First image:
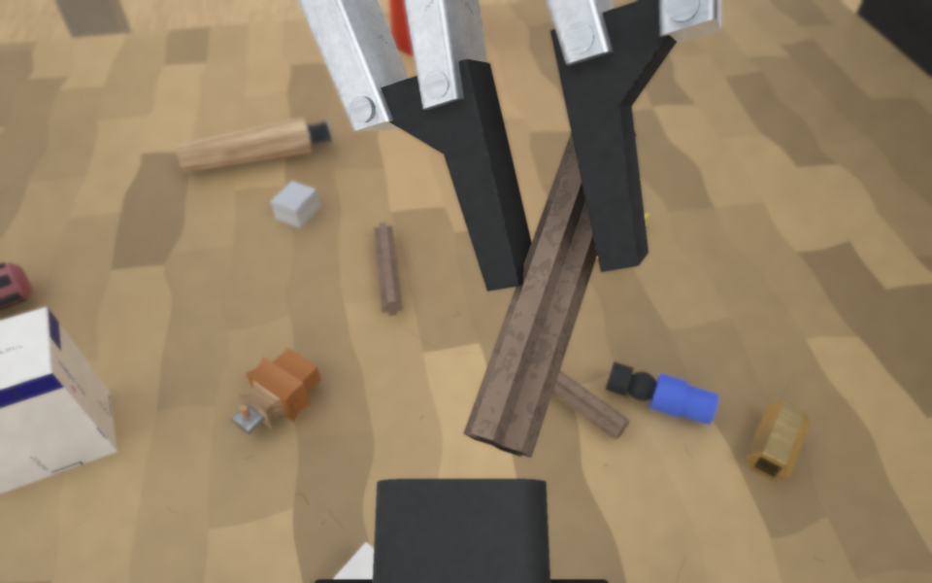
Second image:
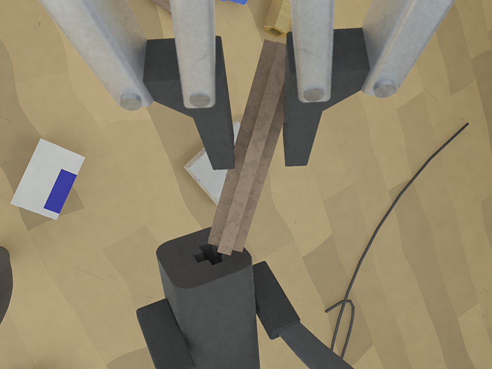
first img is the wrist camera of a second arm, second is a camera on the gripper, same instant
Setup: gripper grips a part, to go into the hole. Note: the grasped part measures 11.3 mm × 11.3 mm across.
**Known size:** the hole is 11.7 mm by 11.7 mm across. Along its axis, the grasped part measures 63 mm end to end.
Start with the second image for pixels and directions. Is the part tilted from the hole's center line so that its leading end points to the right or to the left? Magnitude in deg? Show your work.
Leading end at x=225, y=244
50 mm back along its center line: x=270, y=93
If it were straight, that would be at x=208, y=92
The difference has a component of 62.8 px to the right
At about 3.68 px/mm, that's 62.8 / 3.68 = 17.1 mm
Its back end leans asin(17.1 / 50) = 20° that way, so its leading end points to the left
=> 20° left
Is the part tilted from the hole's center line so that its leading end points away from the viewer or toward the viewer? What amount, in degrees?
4° toward
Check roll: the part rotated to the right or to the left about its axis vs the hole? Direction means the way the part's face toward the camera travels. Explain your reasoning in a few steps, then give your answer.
Across its leading end, its midline runs from x=208, y=239 to x=242, y=248
Matched to the hole, that would run from x=209, y=244 to x=240, y=243
So it's rolled about 30° to the left
=> left
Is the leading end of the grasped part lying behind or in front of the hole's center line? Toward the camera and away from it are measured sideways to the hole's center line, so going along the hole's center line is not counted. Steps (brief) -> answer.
The second image: leading end at x=225, y=244, hole at x=211, y=251
The first image: leading end at x=496, y=445, hole at x=479, y=485
Let g be the gap along the axis, d the offset away from the second image's camera, and s the offset to the right in the second image
s ≈ 4.6 mm
In the second image it looks 1.8 mm out along the axis: 0.8 g + 0.61 d - 0.01 s = 1.8
In the first image it looks 6.3 mm out along the axis: 1.0 g - 0.08 d + 0.02 s = 6.3
Solving: g = 5.8 mm, d = -4.6 mm
=> in front
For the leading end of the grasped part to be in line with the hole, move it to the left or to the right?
left
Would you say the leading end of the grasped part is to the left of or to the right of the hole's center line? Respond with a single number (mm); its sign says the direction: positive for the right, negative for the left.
4.6
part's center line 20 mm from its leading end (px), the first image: x=534, y=334
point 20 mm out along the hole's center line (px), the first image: x=478, y=371
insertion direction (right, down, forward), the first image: [0.00, 0.94, -0.35]
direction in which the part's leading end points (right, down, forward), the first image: [-0.34, 0.90, -0.28]
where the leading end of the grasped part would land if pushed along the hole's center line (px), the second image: x=226, y=259
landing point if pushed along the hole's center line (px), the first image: x=497, y=482
